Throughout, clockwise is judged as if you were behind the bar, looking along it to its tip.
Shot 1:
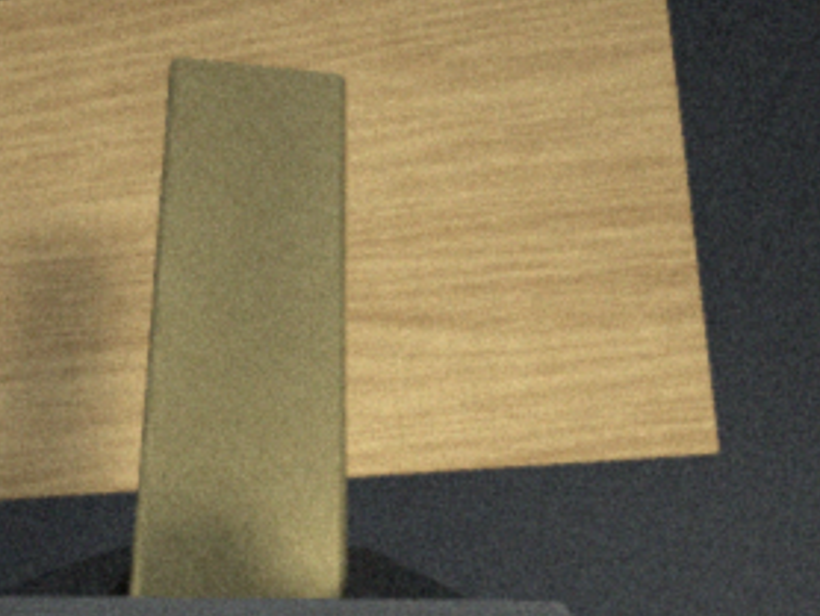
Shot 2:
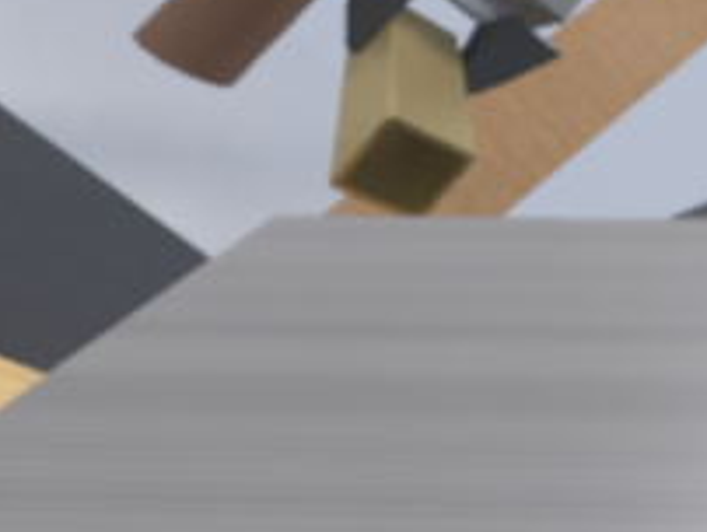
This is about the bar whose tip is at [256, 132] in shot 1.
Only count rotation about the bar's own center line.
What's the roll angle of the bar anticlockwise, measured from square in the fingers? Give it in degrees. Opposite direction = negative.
-8

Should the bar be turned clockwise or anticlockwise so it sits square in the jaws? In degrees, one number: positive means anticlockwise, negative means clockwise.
8
